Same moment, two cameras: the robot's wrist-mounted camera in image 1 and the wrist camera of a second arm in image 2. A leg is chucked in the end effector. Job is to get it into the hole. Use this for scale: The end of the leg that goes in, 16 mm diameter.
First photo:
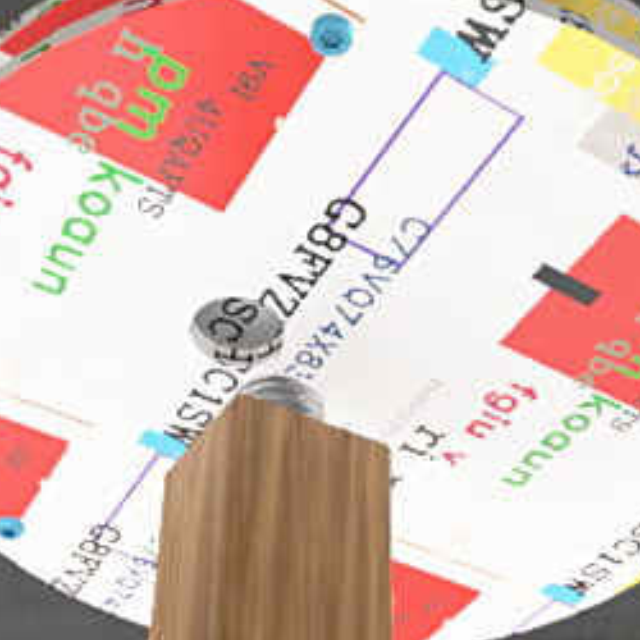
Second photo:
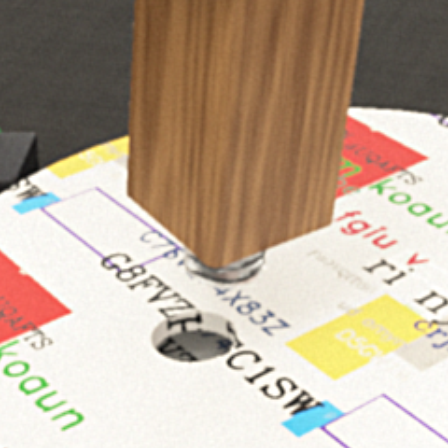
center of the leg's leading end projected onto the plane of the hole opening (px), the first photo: [281, 347]

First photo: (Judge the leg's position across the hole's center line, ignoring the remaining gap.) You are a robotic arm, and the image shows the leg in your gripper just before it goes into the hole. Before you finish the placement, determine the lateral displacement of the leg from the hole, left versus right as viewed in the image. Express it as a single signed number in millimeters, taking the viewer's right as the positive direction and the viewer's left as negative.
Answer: +7.7 mm
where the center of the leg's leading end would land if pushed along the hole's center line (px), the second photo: [225, 318]
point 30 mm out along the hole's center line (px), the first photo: [226, 463]
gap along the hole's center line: 12.3 mm
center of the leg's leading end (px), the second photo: [223, 265]

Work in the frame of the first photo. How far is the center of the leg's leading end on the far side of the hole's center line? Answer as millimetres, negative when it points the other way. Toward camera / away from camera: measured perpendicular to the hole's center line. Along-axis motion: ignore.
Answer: 2.8
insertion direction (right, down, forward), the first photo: [-0.03, -0.76, 0.65]
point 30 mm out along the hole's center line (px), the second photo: [185, 200]
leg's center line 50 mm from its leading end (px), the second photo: [246, 24]
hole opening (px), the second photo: [193, 336]
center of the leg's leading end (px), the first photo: [279, 398]

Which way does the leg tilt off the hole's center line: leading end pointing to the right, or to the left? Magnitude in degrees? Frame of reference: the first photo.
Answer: left, 0.6°
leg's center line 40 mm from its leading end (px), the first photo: [269, 609]

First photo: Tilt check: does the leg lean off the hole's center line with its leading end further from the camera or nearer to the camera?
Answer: nearer
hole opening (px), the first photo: [238, 332]
